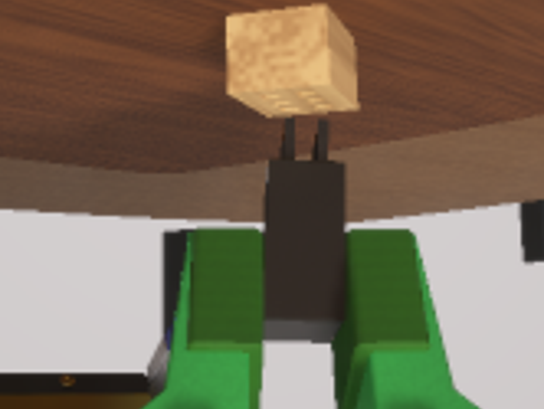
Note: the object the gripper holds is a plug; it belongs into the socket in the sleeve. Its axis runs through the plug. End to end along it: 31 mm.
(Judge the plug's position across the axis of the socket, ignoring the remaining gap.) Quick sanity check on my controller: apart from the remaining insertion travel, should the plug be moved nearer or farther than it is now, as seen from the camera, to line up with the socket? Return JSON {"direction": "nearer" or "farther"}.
{"direction": "nearer"}
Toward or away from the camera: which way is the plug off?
Away from the camera
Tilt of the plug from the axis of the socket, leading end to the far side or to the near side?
far side
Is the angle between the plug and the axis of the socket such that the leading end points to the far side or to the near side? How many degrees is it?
far side, 14°
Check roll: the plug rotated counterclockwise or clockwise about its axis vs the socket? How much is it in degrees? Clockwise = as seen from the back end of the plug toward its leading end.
clockwise, 19°
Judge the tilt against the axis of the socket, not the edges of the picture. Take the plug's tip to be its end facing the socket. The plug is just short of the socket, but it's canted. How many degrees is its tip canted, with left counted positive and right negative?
-3°
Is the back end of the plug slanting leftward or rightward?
It slants leftward.
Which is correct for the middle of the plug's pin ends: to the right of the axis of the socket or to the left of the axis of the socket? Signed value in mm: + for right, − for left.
0.8
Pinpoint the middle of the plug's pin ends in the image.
(303, 134)
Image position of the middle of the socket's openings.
(296, 102)
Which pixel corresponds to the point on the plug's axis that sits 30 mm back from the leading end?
(299, 323)
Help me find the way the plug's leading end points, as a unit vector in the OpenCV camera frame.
[0.05, -0.86, 0.50]
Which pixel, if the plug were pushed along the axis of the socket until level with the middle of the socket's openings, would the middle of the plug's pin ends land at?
(303, 116)
